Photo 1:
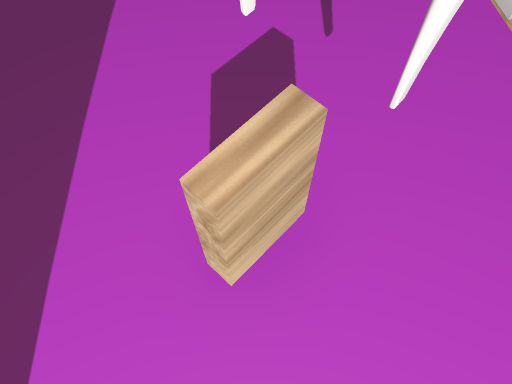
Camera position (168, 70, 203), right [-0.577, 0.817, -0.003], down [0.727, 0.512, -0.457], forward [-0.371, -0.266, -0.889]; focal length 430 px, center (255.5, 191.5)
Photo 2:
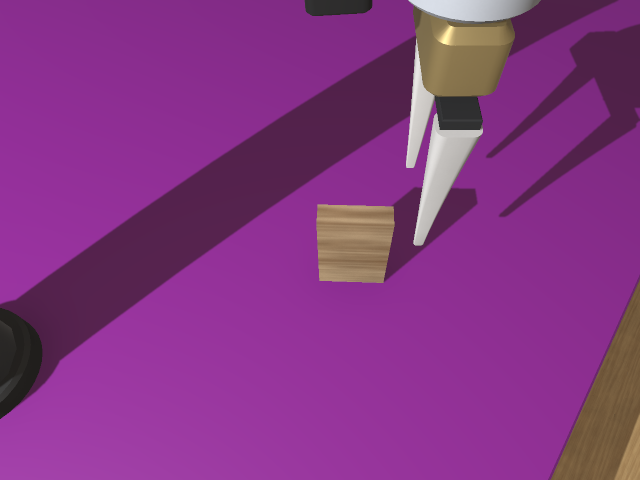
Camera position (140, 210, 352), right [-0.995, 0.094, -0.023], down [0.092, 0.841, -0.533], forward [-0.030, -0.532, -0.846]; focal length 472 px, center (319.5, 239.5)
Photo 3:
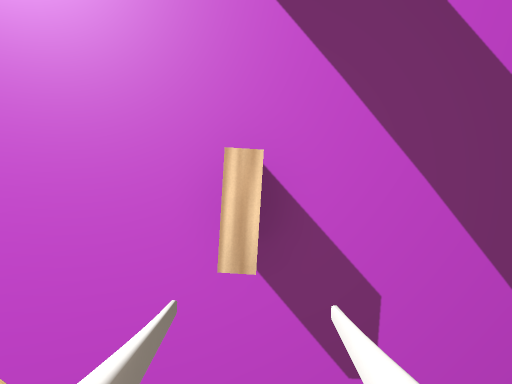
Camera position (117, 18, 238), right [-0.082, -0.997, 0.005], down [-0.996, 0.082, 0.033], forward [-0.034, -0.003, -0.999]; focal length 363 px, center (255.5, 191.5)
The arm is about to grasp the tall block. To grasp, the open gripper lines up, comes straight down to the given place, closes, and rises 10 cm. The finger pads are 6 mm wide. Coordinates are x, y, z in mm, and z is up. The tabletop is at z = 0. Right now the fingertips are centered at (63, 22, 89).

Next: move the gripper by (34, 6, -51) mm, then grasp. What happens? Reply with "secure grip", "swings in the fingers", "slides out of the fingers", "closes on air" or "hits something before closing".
secure grip

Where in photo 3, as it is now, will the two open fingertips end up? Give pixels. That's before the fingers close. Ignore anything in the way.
(181, 214) and (296, 218)

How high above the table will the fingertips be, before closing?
38 mm

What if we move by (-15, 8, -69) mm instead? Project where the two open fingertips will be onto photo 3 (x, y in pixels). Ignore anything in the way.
(190, 291) and (295, 295)

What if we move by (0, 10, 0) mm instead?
(152, 308) and (306, 313)

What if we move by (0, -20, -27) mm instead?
(230, 283) and (360, 288)

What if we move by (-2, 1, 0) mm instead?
(174, 311) and (328, 316)
